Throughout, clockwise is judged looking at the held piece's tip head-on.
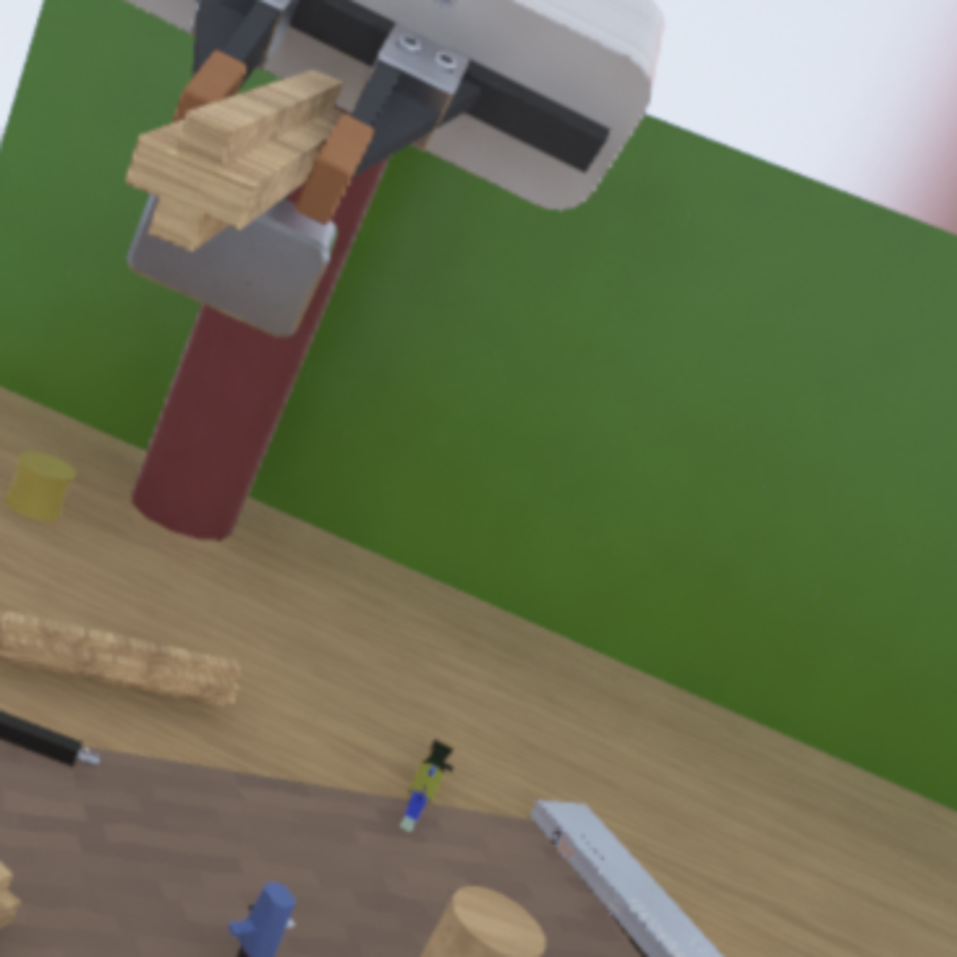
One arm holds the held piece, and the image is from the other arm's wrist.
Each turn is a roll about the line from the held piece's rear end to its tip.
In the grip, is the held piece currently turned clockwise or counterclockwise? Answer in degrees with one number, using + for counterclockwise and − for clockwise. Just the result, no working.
+4.8
